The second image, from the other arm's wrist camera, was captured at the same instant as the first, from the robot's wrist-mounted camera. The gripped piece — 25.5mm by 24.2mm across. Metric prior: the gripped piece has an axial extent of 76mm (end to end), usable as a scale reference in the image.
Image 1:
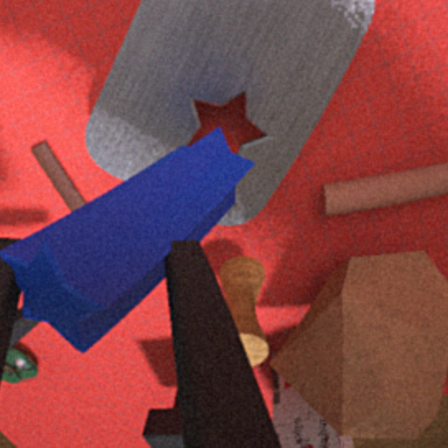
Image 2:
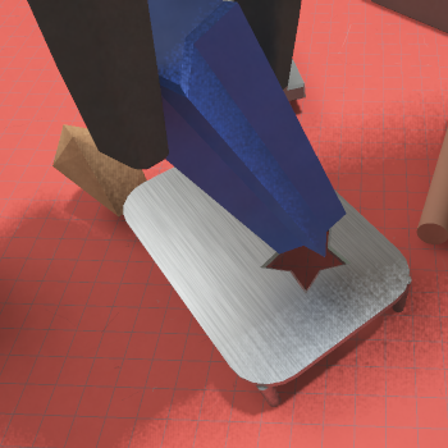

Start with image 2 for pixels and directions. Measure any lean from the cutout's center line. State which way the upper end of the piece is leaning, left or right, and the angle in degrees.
Left, 14 degrees
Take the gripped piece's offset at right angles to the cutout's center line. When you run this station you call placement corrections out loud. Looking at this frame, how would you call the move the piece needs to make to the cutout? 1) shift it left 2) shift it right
1
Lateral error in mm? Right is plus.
2 mm
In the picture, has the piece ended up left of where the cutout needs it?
No
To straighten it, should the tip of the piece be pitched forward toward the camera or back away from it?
The tip should be pitched forward toward the camera.
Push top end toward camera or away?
away
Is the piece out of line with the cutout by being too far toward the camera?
Yes
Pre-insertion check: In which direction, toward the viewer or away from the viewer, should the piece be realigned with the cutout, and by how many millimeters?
Away from the viewer, 4 mm
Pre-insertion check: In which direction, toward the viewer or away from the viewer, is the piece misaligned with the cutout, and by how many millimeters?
Toward the viewer, 4 mm
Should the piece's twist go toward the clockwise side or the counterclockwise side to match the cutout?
clockwise
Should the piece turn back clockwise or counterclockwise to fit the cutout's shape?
clockwise
